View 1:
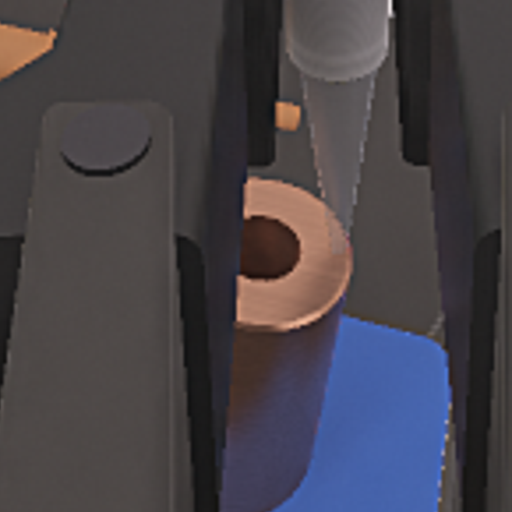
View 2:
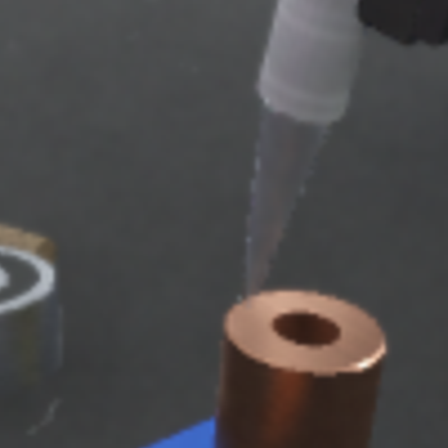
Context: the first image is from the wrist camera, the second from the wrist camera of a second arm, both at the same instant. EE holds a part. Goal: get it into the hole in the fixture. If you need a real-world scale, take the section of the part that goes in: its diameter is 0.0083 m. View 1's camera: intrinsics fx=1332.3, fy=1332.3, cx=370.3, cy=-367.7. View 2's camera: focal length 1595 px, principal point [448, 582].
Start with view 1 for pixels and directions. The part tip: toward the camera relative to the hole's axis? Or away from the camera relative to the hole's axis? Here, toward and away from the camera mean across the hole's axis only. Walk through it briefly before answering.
View 1: leading end at [339, 248], hole at [261, 247]
View 2: leading end at [246, 304], hole at [306, 328]
Let g be the gap along the axis, d the offset away from view 1's camera, and s the offset to the right in view 1
s ≈ 8.3 mm
In view 1 it looks 1.2 mm out along the axis: 0.67 g + 0.74 d - 0.03 s = 1.2
In view 2 it looks 1.9 mm out along the axis: 0.88 g - 0.38 d + 0.28 s = 1.9
Solving: g = 0.3 mm, d = 1.7 mm
So: away
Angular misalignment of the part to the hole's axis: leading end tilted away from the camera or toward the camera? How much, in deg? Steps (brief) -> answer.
If it were straight, the part would be seen about 43° from end-on
It's seen about 42° from end-on
Its tail end leans 43 - 42 = 1° toward the camera, so its leading end points away from the camera
So: away, 1°
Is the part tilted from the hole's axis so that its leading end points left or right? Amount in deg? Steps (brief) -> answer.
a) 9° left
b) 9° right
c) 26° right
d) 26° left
Leading end at [339, 248]
30 mm back along its center line: [337, 30]
If it were straight, that would be at [383, 31]
The difference has a component of 45.0 px left
At about 9.94 px/mm, that's 45.0 / 9.94 = 4.5 mm
Its tail end leans asin(4.5 / 30) = 9° that way, so its leading end points right
So: b
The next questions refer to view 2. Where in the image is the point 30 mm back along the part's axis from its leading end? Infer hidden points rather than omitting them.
[305, 83]
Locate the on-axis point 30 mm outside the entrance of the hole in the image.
[336, 92]
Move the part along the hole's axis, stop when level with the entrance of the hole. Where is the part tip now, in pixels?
[246, 306]
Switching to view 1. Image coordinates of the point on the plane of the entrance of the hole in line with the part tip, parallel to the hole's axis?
[338, 250]
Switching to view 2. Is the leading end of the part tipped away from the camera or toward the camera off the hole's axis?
away
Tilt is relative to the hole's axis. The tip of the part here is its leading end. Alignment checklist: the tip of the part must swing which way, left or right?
right
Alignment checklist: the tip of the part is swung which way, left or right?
left
